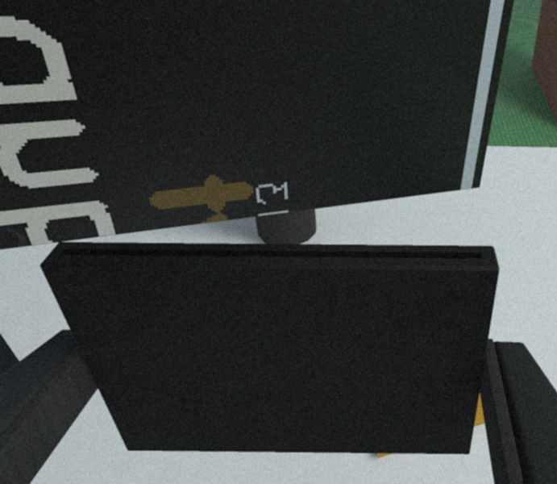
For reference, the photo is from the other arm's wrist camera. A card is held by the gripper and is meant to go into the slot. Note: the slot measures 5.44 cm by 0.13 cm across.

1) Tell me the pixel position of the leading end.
(266, 214)
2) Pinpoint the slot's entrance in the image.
(272, 253)
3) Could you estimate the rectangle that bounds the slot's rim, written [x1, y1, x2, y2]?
[67, 248, 475, 258]
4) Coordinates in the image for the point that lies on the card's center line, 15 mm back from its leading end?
(256, 86)
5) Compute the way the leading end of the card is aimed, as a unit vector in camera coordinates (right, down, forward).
[-0.06, 0.81, 0.59]
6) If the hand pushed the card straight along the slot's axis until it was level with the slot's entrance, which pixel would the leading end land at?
(275, 272)
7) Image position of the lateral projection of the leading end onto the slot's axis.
(263, 196)
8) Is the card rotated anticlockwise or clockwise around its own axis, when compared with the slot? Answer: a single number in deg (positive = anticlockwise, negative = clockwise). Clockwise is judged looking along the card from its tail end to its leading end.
+20
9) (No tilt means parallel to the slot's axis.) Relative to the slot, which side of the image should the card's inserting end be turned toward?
Right
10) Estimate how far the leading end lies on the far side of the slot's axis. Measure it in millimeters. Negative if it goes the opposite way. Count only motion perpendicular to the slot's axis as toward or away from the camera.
-4.0
